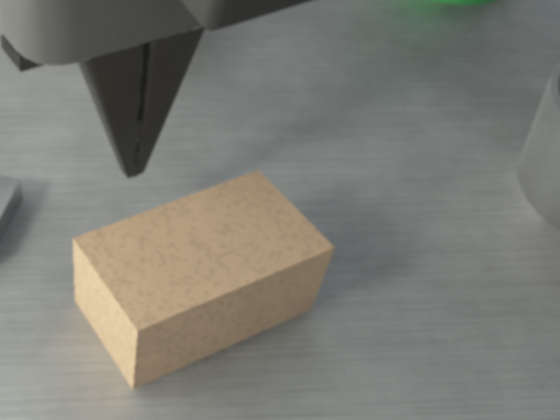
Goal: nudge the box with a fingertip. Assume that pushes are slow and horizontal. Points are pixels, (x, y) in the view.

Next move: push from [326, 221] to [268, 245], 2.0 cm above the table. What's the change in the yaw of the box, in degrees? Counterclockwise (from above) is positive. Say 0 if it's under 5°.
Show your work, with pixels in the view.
In the view, it goes mostly left.
The center of mass is at [197, 275].
The push's line passes through the center of mass.
Pushing left, through the center of mass, slides it with almost no turn.
Answer: 0
